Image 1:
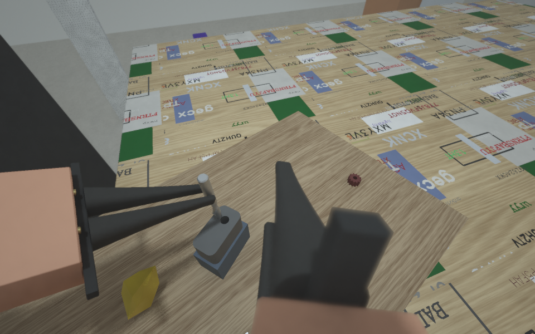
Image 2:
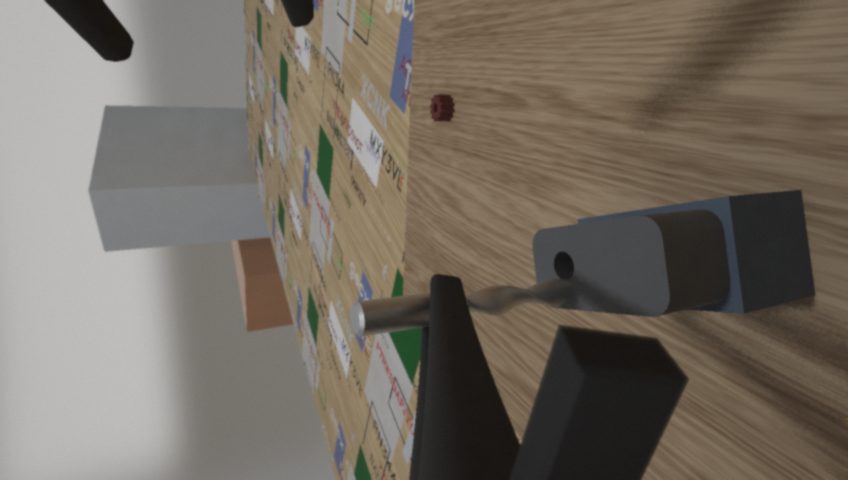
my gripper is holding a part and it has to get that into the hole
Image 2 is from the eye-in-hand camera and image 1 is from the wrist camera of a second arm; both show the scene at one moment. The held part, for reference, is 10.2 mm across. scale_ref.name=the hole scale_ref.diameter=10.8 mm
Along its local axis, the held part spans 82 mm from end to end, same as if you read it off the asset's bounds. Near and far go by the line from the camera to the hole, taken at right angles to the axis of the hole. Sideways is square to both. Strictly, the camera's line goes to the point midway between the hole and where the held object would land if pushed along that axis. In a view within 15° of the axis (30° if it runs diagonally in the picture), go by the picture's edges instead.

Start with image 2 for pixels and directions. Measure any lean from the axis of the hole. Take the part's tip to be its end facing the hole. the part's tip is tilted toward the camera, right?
no
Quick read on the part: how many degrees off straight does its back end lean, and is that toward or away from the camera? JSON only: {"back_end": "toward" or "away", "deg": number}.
{"back_end": "toward", "deg": 3}
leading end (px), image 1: (218, 216)
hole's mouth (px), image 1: (224, 219)
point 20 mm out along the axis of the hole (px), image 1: (221, 211)
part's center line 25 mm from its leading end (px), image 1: (214, 206)
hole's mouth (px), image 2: (563, 265)
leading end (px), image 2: (565, 291)
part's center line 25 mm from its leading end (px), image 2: (511, 298)
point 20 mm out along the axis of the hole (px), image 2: (519, 272)
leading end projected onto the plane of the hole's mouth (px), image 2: (566, 291)
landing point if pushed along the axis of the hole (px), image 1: (218, 216)
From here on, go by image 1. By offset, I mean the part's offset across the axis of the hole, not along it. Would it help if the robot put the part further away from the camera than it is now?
No
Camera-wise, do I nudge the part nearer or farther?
nearer
